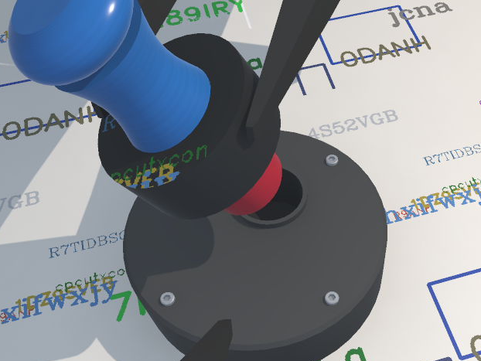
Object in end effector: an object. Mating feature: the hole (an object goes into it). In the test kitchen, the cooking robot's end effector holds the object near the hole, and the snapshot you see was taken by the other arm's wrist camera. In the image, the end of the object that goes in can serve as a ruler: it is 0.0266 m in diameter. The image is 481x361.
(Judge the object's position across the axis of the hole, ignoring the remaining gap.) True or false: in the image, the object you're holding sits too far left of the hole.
True

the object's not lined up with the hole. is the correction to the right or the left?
to the right

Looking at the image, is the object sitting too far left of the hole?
Yes

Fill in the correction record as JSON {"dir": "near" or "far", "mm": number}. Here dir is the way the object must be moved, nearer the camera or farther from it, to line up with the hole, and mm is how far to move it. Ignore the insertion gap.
{"dir": "far", "mm": 14.3}

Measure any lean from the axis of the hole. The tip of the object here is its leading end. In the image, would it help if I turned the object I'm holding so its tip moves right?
No

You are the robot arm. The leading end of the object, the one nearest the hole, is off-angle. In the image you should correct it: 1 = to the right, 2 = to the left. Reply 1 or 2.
2

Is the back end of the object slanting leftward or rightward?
It slants leftward.

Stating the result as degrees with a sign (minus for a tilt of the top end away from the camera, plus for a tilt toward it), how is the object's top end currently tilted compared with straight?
+2.0°

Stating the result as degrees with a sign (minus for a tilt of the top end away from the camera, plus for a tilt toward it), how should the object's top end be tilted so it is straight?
-2.0°
